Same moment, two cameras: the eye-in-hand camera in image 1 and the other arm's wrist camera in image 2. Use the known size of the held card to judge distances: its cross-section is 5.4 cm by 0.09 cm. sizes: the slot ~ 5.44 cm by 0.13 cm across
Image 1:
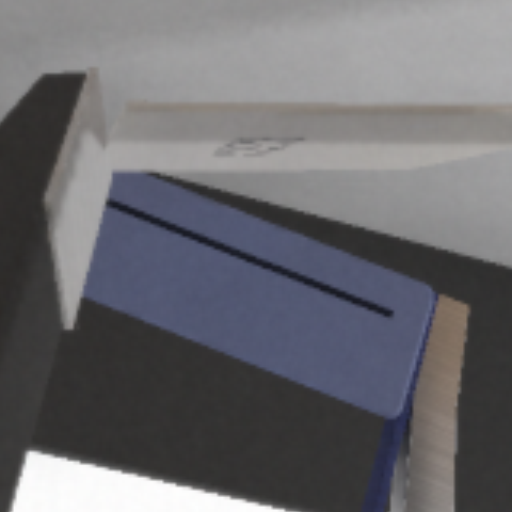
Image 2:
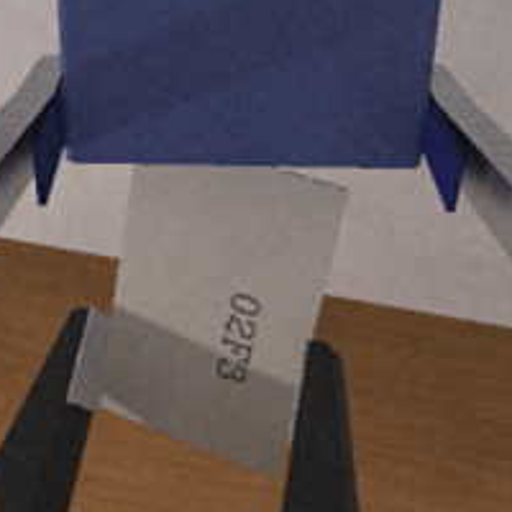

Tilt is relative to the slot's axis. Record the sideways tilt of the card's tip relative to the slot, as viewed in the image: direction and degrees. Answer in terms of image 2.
Right, 8.5°
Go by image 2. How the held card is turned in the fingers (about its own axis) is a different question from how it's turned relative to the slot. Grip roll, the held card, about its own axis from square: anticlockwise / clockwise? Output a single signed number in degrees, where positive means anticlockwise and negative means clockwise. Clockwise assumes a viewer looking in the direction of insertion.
-0.8
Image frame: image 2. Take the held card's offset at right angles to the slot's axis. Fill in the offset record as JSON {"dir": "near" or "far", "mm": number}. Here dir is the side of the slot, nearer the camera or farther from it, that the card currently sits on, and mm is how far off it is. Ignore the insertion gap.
{"dir": "far", "mm": 13.3}
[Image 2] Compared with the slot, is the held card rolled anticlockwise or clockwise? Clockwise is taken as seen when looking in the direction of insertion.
Anticlockwise
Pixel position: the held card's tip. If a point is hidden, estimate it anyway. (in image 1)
[255, 168]
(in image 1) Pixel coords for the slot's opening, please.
[245, 256]
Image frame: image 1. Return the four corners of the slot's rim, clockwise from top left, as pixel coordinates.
[106, 197], [388, 309], [386, 316], [103, 204]
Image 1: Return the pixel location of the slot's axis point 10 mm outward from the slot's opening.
[247, 253]
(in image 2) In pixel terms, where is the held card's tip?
[241, 156]
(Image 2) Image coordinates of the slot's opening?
[227, 140]
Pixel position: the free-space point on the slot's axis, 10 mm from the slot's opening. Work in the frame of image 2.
[226, 181]
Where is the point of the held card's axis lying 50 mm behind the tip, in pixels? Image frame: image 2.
[206, 331]
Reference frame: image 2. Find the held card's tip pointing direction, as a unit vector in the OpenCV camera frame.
[0.17, -0.92, -0.36]
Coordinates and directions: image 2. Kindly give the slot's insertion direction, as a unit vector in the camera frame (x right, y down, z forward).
[0.03, -0.93, -0.38]
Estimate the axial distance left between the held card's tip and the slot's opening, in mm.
9.2 mm
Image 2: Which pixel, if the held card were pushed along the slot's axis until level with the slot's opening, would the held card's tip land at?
[242, 120]
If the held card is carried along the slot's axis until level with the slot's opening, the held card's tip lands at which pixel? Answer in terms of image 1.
[252, 174]
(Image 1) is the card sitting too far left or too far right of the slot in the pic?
too far right
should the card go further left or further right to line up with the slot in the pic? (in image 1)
further left
